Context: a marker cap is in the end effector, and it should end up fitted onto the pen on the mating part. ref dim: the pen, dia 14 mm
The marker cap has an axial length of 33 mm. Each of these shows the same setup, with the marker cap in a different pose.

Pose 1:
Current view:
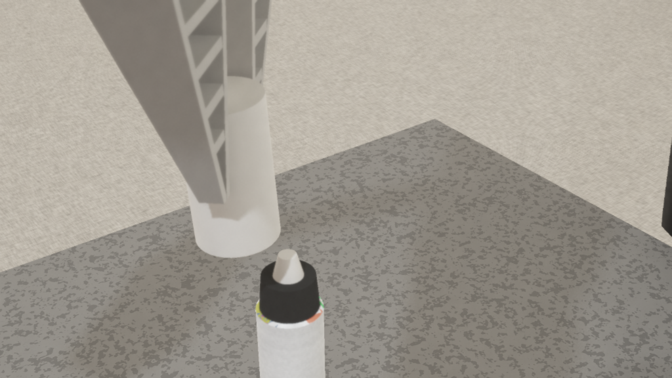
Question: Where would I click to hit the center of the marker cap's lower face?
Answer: (238, 234)

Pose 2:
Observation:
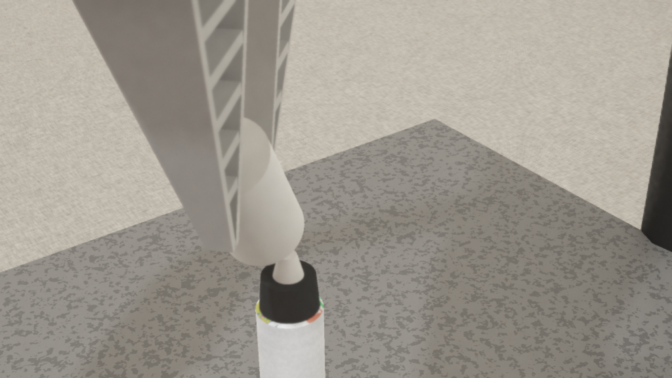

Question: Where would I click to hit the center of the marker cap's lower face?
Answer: (263, 227)

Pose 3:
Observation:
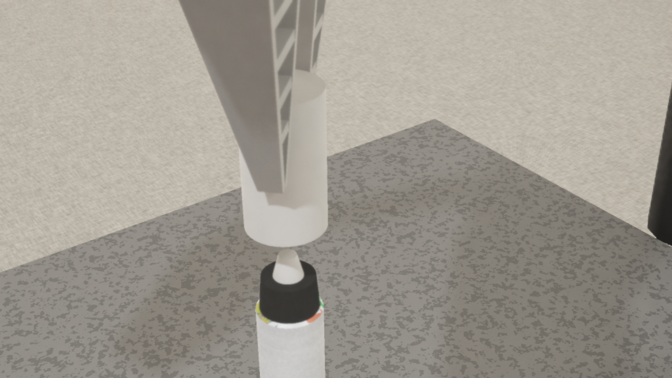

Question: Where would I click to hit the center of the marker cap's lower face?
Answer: (286, 224)

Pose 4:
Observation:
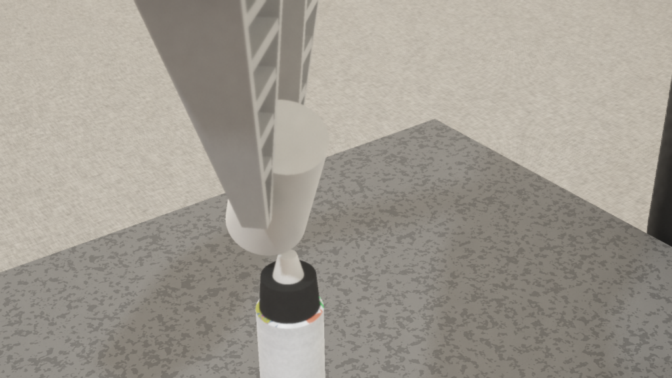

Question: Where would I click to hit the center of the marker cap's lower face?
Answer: (265, 220)

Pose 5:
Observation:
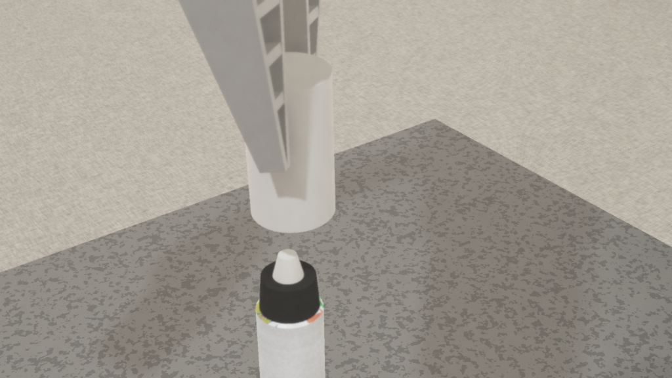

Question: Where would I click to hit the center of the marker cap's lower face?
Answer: (293, 209)

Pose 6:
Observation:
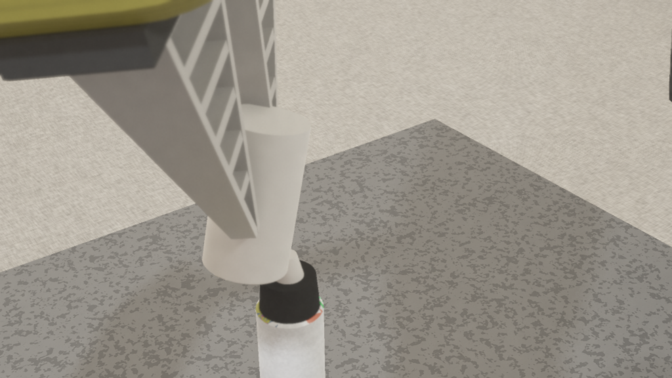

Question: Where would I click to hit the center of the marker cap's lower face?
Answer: (245, 264)

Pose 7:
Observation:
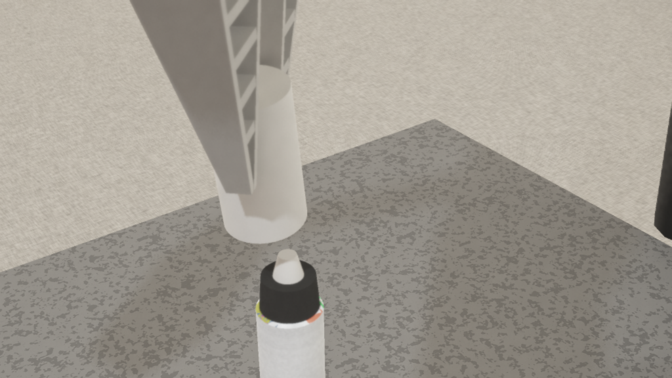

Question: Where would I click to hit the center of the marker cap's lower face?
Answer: (265, 217)
